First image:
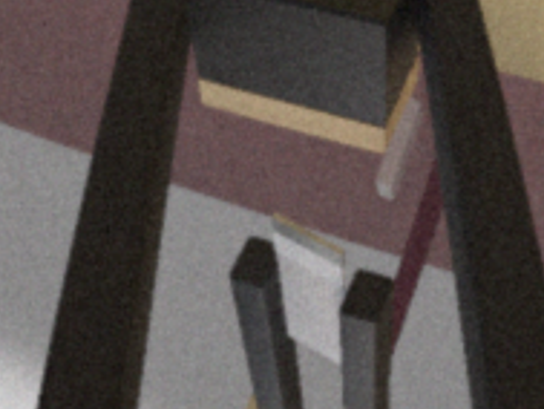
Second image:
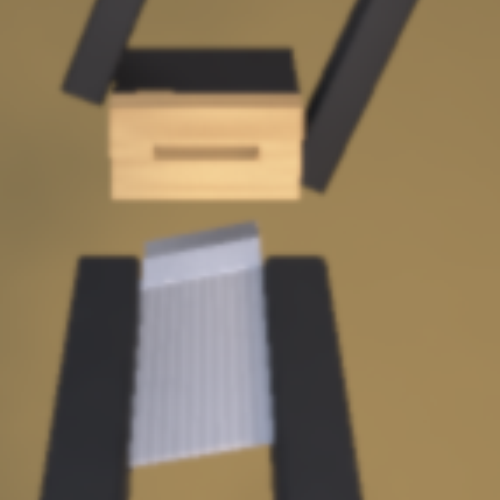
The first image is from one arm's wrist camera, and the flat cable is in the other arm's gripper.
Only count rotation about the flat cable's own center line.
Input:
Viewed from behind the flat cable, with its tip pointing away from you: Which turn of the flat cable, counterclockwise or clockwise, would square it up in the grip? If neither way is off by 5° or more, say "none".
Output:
Clockwise
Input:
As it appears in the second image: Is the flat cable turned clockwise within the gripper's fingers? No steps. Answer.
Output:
No
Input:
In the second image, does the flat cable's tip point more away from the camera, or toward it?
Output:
Away
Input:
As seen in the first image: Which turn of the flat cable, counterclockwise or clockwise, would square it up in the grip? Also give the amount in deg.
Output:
Counterclockwise, 13°
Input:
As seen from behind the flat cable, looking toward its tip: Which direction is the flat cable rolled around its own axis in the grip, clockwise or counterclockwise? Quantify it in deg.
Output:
Counterclockwise, 13°
